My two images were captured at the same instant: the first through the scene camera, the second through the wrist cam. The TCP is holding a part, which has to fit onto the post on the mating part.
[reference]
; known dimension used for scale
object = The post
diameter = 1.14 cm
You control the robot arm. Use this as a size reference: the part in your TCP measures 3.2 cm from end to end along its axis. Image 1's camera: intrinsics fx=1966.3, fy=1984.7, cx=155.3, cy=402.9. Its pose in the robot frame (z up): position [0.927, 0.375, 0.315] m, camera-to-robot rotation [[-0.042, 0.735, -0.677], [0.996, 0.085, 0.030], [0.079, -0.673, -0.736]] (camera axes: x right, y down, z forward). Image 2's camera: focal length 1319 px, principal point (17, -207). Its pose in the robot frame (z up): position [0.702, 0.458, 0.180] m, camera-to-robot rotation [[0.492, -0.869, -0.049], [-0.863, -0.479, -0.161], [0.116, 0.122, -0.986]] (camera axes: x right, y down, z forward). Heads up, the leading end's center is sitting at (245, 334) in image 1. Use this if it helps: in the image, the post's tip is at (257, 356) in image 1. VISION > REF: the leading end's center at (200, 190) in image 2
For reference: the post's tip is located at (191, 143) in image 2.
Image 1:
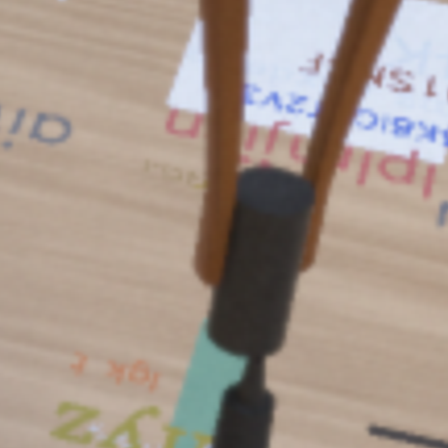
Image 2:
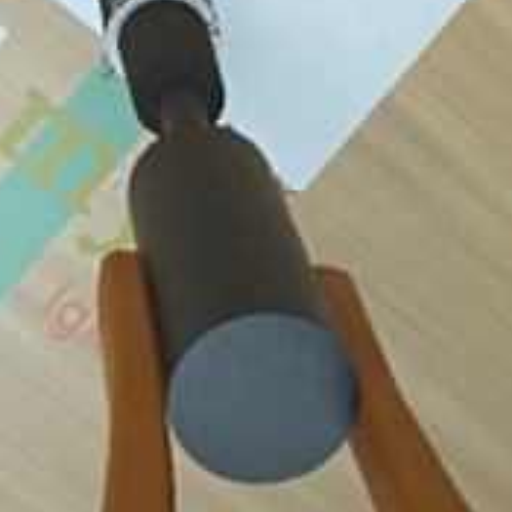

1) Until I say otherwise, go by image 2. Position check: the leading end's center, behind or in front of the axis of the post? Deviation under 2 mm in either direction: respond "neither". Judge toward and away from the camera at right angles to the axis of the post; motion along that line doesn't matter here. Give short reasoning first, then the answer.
Image 2: leading end at (200, 190), post at (191, 143)
Image 1: leading end at (245, 334), post at (257, 356)
Let g be the gap along the axis, d the offset away from image 2's camera, and s the offset to the right in image 2
s ≈ -0.4 mm
In image 2 it looks 4.7 mm out along the axis: 0.49 g + 0.87 d = 4.7
In image 1 it looks 3.5 mm out along the axis: 0.8 g + 0.36 d - 0.47 s = 3.5
Solving: g = 2.3 mm, d = 4.1 mm
So: Behind

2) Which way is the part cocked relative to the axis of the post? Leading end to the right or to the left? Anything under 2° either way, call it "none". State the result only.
none
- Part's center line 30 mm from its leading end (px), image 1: (271, 200)
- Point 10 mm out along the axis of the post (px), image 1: (265, 312)
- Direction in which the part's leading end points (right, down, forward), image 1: [-0.12, 0.76, 0.64]
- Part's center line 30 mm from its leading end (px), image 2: (258, 382)
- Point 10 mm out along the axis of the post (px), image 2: (205, 195)
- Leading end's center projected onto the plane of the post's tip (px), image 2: (197, 178)
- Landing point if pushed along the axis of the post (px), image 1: (243, 344)

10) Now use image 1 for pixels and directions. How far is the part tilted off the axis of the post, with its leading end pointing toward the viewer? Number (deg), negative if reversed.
-2

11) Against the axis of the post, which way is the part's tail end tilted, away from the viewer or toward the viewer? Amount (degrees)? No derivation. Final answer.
Toward, 2°
